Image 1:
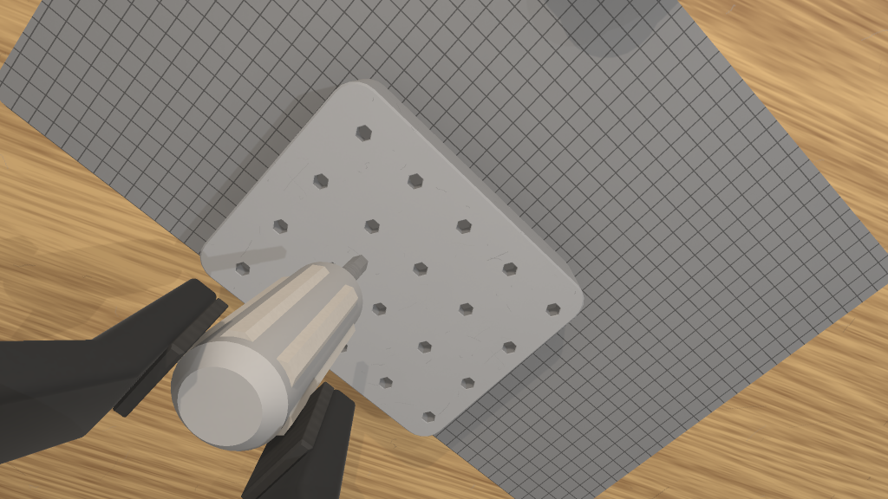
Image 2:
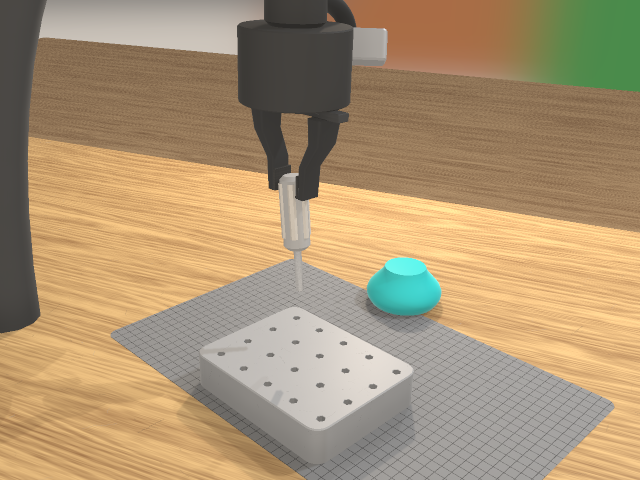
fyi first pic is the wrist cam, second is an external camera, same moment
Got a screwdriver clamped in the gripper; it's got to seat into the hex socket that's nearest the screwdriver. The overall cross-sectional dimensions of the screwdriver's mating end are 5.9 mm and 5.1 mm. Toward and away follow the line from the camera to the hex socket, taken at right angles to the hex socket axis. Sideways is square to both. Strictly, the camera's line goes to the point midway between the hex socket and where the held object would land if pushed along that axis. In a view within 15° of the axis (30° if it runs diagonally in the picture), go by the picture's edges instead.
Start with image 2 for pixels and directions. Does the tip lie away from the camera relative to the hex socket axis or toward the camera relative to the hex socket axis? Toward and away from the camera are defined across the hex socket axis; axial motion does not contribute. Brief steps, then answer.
Image 2: tip at [299, 290], hex socket at [295, 342]
Image 1: tip at [360, 262], hex socket at [371, 227]
Let g be the gap along the axis, d the offset away from image 2's camera, and s the offset to the right in image 2
s ≈ 3.4 mm
In image 2 it looks 39.1 mm out along the axis: 0.85 g + 0.53 d = 39.1
In image 1 it looks 12.2 mm out along the axis: 0.34 g - 0.8 d - 0.49 s = 12.2
Solving: g = 44.9 mm, d = 1.8 mm
Final answer: away
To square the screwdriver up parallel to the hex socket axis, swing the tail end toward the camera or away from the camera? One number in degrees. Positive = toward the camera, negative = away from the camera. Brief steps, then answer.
Tip at [299, 290]
50 mm back along its center line: [296, 227]
If it were straight, that would be at [300, 230]
The difference has a component of 3.2 px away from the camera
At about 0.53 px/mm, that's 3.2 / 0.53 = 6.0 mm
Its tail end leans asin(6.0 / 50) = 7° that way, so its tip points toward the camera
Final answer: 7
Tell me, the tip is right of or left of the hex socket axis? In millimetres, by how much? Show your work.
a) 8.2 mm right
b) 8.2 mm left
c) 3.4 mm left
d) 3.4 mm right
Tip at [299, 290], hex socket at [295, 342]
Gap along the axis ≈ 45.0 mm
Pushed straight in, it lands at [299, 340]
Its miss has a component of 4.3 px right
Scale that way ≈ 1.27 px/mm
Offset = 4.3 / 1.27 = 3.4 mm
Final answer: d
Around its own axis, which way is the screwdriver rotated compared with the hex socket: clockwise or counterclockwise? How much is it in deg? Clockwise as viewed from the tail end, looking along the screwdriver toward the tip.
0°
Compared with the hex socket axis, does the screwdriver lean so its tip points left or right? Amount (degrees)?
right, 3°
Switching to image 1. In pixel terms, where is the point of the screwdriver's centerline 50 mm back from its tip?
[306, 317]
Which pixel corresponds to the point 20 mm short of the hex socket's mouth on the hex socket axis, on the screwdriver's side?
[363, 243]
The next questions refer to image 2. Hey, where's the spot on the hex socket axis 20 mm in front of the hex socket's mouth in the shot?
[295, 320]
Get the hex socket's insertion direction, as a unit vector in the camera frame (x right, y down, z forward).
[-0.01, 0.91, 0.41]
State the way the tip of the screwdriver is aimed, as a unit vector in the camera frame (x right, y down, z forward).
[0.05, 0.95, 0.30]
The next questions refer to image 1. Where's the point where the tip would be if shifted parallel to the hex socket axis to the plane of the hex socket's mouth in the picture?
[379, 222]
